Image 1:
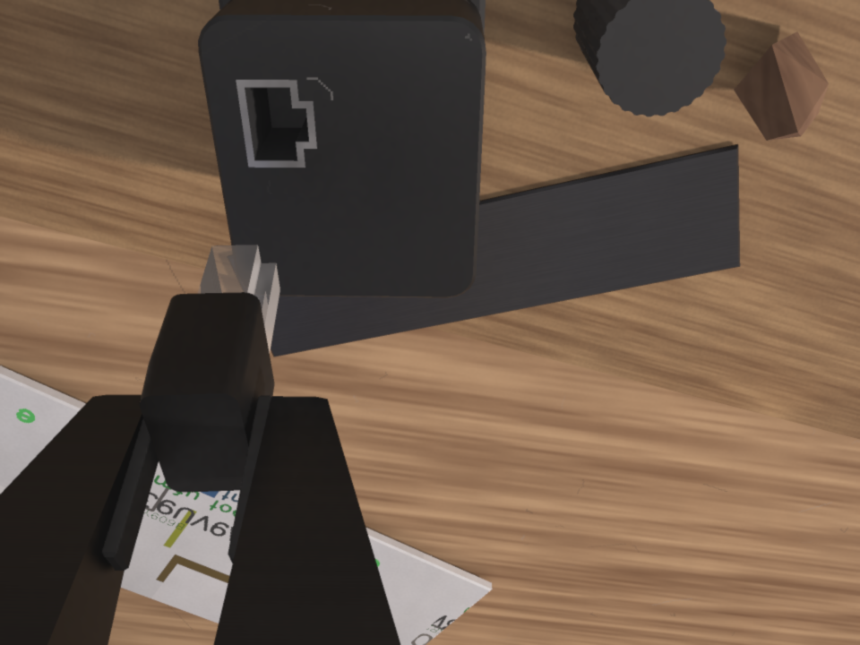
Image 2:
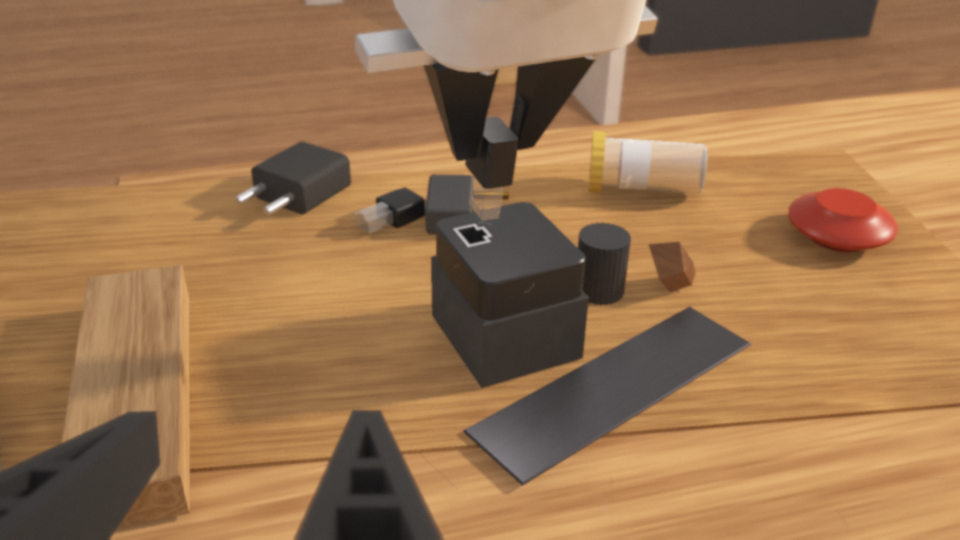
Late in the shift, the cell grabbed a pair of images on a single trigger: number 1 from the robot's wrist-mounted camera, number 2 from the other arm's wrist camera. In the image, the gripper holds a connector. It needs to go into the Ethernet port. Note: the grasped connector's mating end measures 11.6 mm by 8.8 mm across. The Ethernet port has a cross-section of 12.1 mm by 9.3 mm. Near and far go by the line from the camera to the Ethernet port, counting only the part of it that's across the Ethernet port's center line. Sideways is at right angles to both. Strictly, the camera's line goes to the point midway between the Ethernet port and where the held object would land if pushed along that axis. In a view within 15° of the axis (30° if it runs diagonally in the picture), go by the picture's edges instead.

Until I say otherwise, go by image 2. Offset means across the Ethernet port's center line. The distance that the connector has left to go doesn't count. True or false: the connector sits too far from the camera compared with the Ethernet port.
False
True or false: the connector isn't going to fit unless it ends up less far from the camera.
False
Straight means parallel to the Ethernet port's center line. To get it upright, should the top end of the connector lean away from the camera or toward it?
away
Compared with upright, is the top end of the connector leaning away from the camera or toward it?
toward
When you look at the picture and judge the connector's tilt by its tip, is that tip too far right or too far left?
The tip is too far left.
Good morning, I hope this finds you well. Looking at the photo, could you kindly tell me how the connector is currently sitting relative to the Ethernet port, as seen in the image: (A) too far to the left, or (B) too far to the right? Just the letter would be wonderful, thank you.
B
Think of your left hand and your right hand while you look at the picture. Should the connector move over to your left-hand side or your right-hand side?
It should move over to the left-hand side.
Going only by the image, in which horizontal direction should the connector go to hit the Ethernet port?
Leftward
